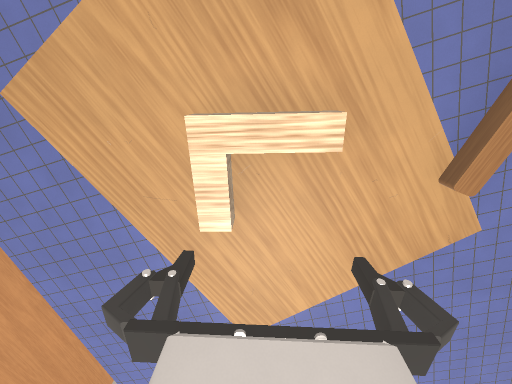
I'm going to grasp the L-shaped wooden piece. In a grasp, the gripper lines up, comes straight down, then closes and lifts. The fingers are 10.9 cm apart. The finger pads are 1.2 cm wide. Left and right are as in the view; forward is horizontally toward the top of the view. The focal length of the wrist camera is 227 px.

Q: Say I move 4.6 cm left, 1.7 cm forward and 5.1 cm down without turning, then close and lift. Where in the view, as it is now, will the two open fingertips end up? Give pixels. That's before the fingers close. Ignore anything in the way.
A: [156, 203] and [280, 207]

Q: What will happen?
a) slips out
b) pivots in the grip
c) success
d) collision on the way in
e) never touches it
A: c

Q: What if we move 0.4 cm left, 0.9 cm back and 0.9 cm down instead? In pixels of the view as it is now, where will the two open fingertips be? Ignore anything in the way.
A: [194, 259] and [341, 265]
